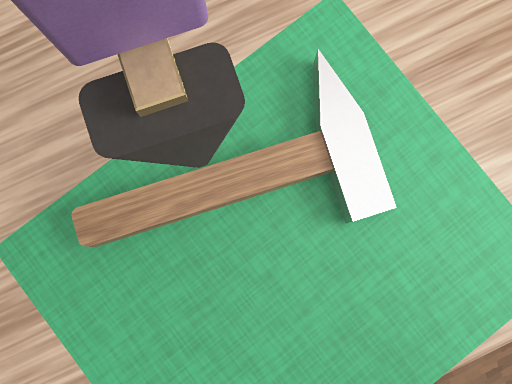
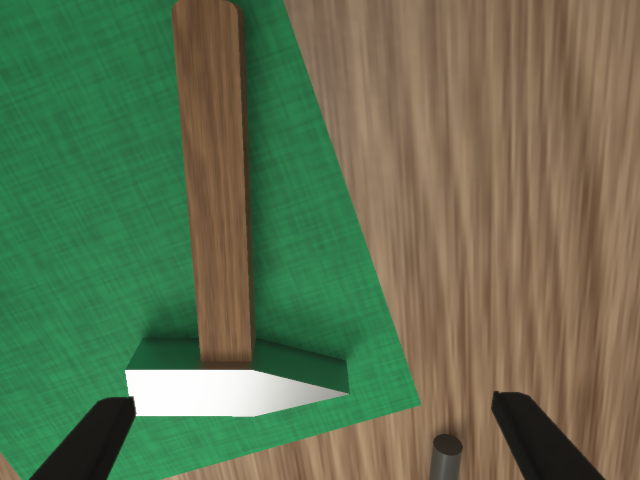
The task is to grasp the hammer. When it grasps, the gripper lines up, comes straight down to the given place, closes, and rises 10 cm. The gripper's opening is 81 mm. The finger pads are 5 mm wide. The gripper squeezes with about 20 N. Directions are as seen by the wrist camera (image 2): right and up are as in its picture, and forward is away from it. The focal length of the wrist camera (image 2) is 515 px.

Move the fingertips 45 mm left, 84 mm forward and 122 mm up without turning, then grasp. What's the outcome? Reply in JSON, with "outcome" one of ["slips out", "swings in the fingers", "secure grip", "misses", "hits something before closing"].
{"outcome": "swings in the fingers"}
